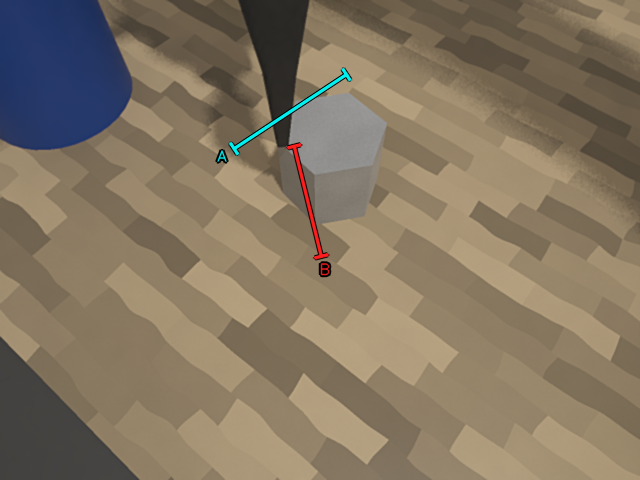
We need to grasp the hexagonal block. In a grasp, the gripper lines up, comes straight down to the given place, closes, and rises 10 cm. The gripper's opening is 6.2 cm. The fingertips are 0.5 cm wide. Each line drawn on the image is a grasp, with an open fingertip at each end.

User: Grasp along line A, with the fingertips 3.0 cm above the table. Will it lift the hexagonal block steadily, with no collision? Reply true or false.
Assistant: false
